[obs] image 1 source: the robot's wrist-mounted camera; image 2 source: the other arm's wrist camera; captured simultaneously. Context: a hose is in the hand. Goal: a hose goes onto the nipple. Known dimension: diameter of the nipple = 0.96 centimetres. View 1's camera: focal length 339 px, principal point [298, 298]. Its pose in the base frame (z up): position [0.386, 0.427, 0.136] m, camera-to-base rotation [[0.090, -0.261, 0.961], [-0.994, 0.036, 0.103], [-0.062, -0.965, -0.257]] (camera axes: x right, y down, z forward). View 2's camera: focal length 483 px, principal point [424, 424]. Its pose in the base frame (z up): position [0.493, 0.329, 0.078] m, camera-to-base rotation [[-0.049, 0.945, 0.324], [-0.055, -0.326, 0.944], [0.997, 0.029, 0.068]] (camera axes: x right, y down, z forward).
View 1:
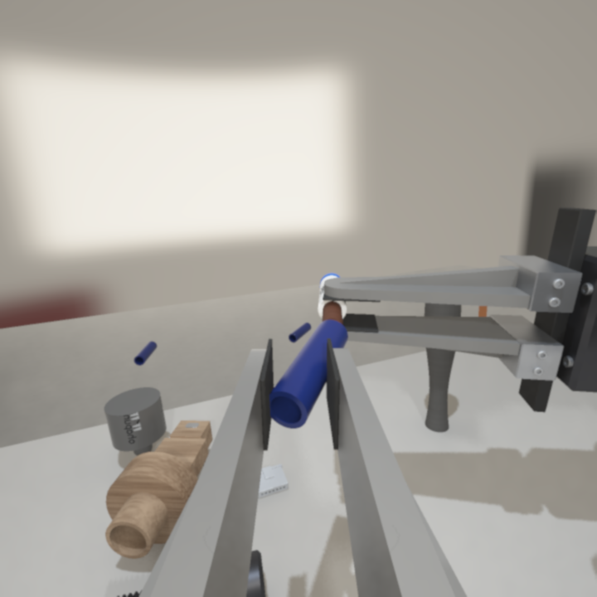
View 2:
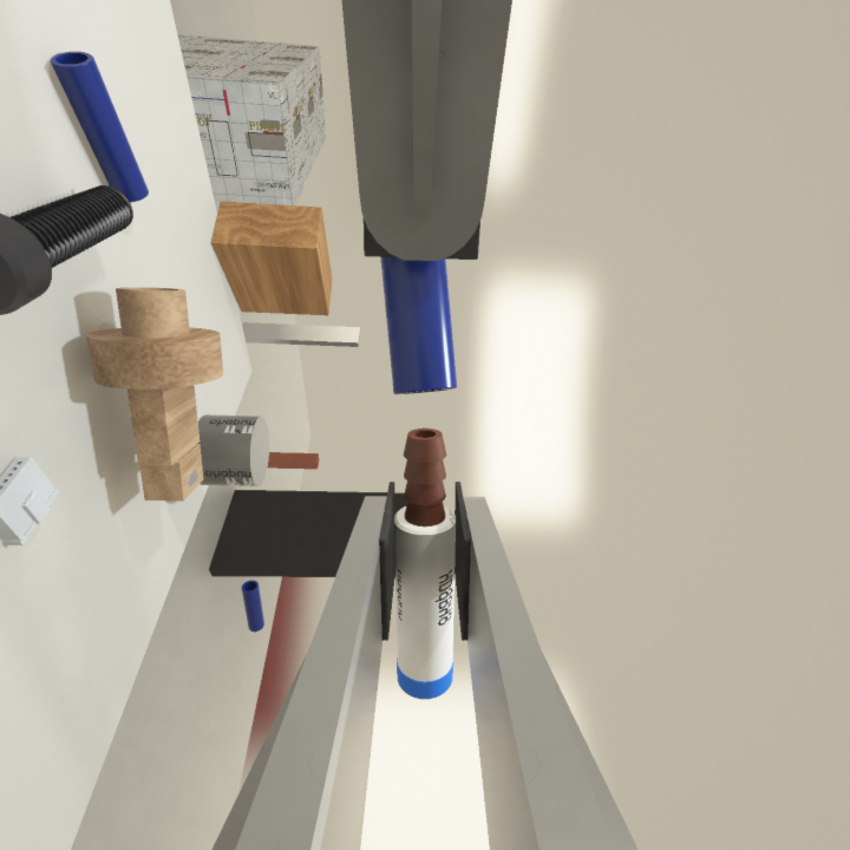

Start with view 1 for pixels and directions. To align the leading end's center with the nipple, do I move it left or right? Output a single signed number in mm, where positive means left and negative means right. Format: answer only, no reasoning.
0
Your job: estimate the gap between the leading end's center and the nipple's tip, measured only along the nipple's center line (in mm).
9
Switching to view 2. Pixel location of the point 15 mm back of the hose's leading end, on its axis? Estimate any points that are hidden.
[418, 320]
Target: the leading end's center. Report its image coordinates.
[425, 391]
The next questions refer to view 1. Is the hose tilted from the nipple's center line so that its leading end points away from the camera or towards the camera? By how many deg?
4.9° towards
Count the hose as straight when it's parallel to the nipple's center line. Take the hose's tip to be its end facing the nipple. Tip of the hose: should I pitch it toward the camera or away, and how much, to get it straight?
Away, 4.9°
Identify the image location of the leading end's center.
[332, 334]
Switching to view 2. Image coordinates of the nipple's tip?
[425, 433]
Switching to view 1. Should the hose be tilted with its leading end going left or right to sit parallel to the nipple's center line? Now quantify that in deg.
17.0° left
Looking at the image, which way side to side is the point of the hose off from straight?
Right
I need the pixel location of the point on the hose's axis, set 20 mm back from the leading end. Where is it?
[317, 359]
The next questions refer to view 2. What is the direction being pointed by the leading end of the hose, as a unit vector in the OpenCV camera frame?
[0.09, 0.99, 0.04]
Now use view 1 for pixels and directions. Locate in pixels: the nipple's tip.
[332, 325]
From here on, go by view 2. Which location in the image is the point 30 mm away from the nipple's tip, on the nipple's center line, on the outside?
[425, 291]
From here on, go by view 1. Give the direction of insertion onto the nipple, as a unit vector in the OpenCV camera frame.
[0.09, -0.31, 0.95]
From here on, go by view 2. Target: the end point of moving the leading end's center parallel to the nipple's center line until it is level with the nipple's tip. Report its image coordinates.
[425, 433]
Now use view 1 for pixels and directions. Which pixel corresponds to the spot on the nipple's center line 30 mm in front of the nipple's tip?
[333, 357]
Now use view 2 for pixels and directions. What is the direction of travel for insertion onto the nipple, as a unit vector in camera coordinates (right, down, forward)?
[0.00, 0.95, 0.33]
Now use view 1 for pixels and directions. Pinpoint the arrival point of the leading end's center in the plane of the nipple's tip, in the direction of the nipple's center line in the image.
[332, 325]
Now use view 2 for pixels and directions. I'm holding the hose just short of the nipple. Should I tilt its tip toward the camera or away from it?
Away from the camera.
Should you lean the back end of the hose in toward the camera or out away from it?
toward
